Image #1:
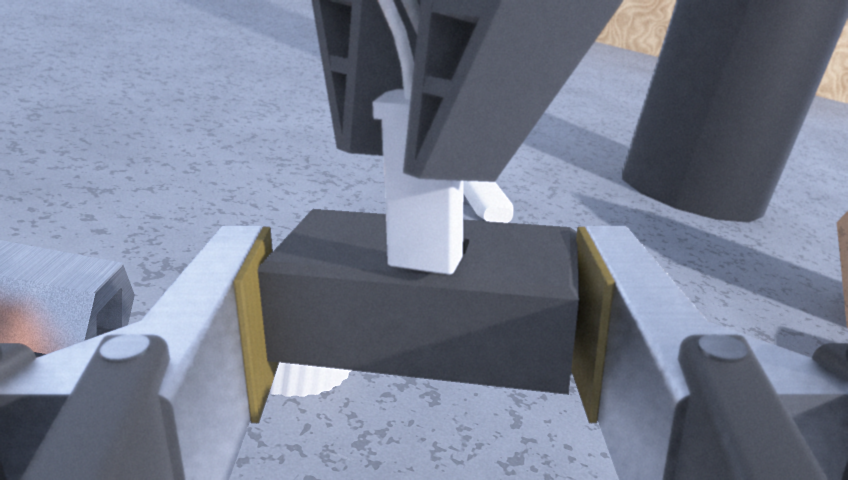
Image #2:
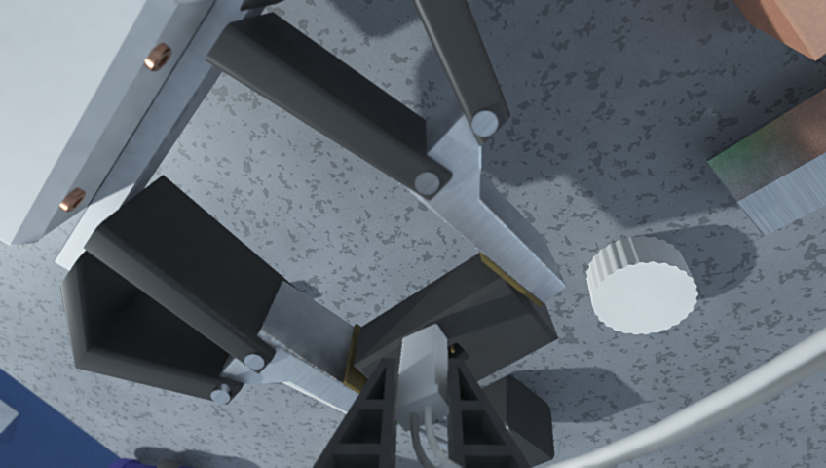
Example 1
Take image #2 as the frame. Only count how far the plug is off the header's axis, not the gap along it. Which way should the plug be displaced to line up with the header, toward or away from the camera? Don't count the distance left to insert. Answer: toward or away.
away
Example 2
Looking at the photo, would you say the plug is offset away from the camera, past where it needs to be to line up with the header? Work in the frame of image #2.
No
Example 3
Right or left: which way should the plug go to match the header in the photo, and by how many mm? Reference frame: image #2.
Right, 5.2 mm
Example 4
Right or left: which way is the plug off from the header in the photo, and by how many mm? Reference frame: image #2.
Left, 5.2 mm
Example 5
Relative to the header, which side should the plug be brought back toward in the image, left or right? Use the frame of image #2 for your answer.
Right
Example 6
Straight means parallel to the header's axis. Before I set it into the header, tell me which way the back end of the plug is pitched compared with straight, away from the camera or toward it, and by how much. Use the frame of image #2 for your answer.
Toward the camera by 3°
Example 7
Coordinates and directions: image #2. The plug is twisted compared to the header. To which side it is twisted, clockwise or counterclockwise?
Clockwise
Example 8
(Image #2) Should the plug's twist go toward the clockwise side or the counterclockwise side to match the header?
counterclockwise
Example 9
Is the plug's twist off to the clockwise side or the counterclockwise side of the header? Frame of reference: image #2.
clockwise
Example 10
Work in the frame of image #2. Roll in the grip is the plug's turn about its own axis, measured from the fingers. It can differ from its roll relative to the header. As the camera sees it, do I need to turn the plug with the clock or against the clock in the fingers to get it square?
with
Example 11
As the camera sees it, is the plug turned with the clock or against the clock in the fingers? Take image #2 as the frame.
against
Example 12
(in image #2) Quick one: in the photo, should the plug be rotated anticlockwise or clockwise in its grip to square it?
It should be rotated clockwise in its grip.
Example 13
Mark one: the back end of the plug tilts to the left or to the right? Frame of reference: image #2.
left
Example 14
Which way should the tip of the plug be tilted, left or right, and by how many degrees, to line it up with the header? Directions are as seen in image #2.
Left, 2 degrees
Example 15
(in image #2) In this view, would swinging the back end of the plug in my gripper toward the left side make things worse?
Yes
